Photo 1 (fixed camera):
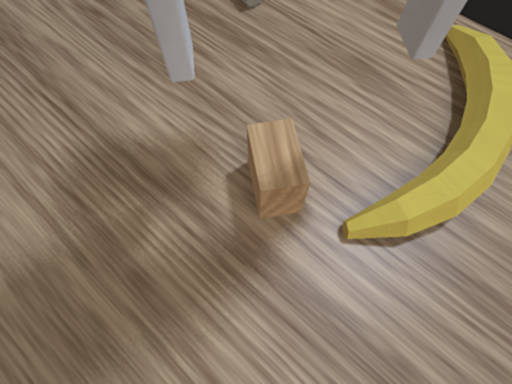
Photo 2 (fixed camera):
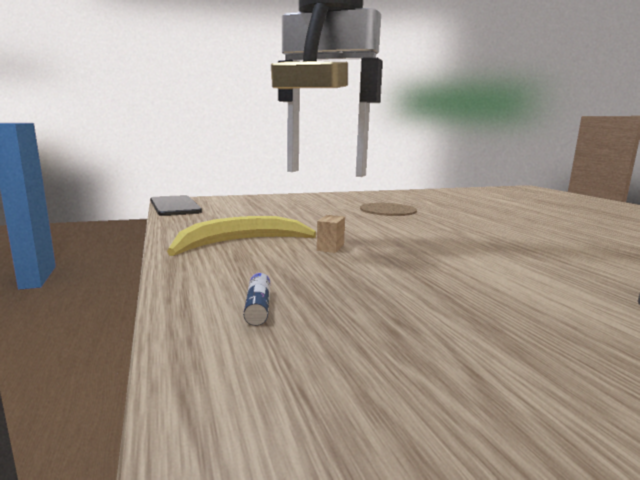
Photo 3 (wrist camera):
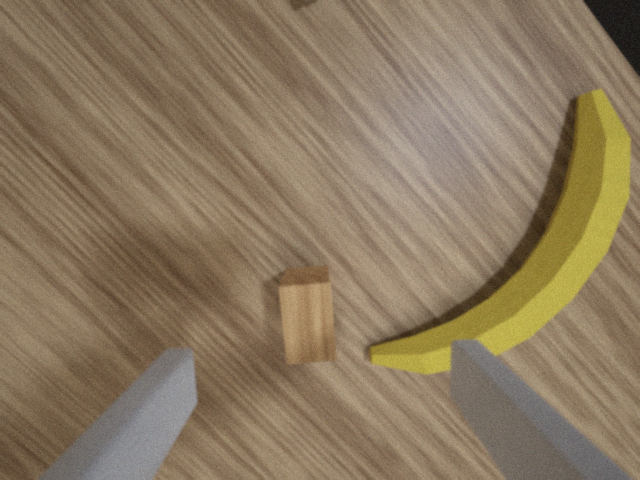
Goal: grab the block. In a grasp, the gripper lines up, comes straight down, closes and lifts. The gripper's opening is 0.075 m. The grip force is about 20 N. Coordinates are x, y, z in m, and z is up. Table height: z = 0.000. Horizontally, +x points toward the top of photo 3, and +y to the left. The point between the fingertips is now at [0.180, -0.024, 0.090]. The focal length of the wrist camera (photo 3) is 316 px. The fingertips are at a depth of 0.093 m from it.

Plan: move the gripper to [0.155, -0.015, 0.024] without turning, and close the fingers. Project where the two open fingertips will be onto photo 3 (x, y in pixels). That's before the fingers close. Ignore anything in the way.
[230, 349] and [376, 344]

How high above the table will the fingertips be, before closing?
0.024 m

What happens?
It's held firmly, and lifts cleanly.

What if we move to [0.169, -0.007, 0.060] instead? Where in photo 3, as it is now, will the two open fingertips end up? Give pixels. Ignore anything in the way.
[183, 359] and [374, 353]

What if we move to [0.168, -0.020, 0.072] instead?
[207, 378] and [418, 372]

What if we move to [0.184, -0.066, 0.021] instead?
[330, 290] and [476, 286]

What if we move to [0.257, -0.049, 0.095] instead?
[276, 92] and [582, 84]

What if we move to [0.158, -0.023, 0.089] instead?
[198, 439] and [440, 432]

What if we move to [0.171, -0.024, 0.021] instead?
[247, 316] and [393, 311]

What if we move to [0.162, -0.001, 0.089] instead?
[125, 428] and [370, 421]

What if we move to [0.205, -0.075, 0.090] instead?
[370, 291] and [633, 283]
